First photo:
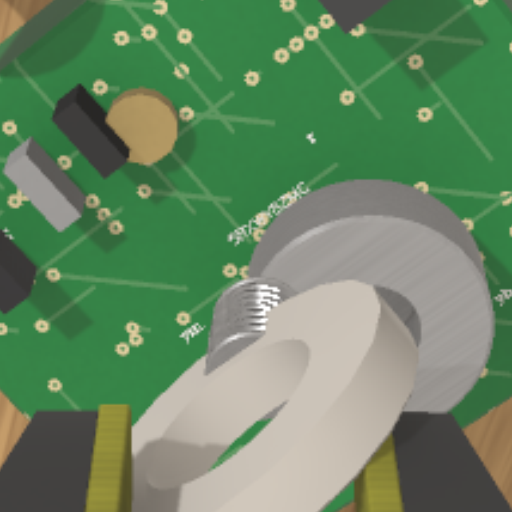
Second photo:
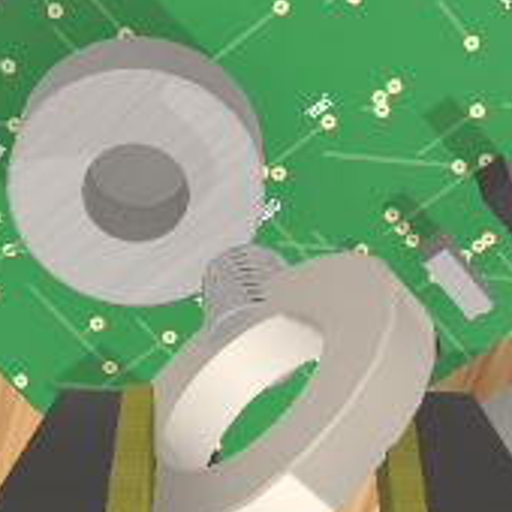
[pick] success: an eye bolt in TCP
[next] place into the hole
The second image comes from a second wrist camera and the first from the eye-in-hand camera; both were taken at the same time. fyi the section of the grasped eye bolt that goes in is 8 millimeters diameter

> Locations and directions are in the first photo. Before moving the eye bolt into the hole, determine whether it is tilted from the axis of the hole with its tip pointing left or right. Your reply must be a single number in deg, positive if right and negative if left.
2
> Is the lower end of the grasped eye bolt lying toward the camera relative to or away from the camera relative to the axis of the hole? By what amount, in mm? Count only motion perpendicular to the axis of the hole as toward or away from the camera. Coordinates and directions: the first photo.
Toward, 6 mm
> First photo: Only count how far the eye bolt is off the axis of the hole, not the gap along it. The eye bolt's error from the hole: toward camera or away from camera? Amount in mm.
Toward camera, 6 mm.
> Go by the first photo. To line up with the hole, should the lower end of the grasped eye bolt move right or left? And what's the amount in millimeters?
Right, 9 mm
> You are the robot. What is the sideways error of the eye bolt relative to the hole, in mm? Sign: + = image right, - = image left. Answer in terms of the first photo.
-9 mm
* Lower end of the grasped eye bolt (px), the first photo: [261, 318]
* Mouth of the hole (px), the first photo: [369, 332]
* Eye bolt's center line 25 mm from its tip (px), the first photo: [243, 472]
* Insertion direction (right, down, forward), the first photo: [0.01, -0.49, 0.87]
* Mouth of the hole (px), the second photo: [135, 193]
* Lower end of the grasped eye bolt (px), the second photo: [247, 284]
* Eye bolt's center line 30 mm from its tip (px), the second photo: [271, 489]
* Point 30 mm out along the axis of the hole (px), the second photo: [116, 368]
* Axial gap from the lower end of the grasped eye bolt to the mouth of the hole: 7 mm
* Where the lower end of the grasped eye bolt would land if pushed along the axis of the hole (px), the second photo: [247, 246]
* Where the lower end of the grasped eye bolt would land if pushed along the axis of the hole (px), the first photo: [262, 280]
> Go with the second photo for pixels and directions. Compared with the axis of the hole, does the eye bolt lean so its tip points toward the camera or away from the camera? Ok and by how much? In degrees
Toward, 1 degree
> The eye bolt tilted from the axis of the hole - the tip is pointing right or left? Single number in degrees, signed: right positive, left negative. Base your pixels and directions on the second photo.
-2
